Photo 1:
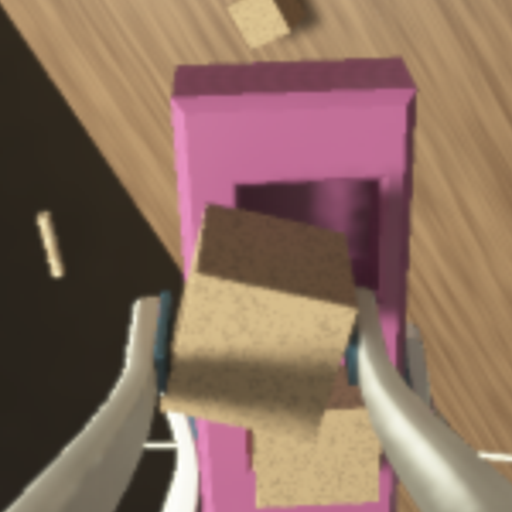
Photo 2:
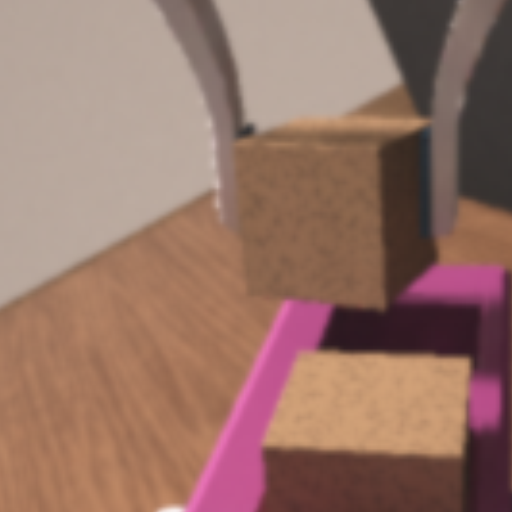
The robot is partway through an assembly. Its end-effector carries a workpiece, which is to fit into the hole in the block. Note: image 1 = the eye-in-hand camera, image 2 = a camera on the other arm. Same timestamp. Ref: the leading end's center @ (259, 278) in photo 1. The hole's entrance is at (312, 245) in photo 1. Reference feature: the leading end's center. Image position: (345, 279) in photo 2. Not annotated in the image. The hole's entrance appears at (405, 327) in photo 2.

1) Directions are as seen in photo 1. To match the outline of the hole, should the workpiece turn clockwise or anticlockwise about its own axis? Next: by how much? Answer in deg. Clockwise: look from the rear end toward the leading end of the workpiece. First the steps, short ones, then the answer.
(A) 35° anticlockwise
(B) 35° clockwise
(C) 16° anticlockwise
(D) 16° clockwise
Across its leading end, its midline runs from (191, 263) to (326, 293)
Matched to the hole, that would run from (189, 280) to (328, 276)
So it's rolled about 16° clockwise
Answer: C
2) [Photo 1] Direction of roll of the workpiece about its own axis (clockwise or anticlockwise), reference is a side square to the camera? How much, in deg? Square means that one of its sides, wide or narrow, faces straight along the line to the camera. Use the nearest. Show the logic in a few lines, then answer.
Across its leading end, its midline runs from (191, 263) to (326, 293)
Square to the camera, that would run from (189, 276) to (328, 279)
So it's rolled about 13° clockwise
Answer: Clockwise, 13°
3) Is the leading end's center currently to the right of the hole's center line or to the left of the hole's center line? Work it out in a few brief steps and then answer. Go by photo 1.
Leading end at (259, 278), hole at (312, 245)
Gap along the axis ≈ 8.6 mm
Pushed straight in, it lands at (257, 250)
Its miss has a component of 54.3 px to the left
Scale that way ≈ 5.62 px/mm
Offset = 54.3 / 5.62 = 9.7 mm
Answer: Left
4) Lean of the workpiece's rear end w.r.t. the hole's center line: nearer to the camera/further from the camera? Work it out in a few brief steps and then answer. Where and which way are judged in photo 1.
Leading end at (259, 278)
20 mm back along its center line: (257, 345)
If it were straight, that would be at (262, 355)
The difference has a component of 10.3 px nearer to the camera
At about 5.39 px/mm, that's 10.3 / 5.39 = 1.9 mm
Its rear end leans asin(1.9 / 20) = 5° that way, so its leading end points further from the camera
Answer: Nearer
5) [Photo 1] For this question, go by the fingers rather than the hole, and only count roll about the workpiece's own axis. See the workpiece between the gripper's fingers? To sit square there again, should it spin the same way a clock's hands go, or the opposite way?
It should spin the opposite way to a clock's hands, by 16°.
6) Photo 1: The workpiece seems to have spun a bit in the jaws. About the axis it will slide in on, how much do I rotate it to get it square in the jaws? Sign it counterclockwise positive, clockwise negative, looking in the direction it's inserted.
16°
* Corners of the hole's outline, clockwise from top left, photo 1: (240, 187), (382, 182), (378, 299), (245, 304)
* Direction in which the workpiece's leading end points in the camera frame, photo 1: [0.00, -0.34, 0.94]
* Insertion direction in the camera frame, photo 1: [-0.04, -0.42, 0.90]
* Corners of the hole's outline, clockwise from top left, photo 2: (343, 293), (481, 298), (477, 365), (320, 359)
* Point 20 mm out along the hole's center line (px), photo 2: (404, 213)
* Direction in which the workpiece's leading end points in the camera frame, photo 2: [0.05, 0.93, 0.36]
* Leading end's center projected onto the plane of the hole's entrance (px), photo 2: (347, 326)
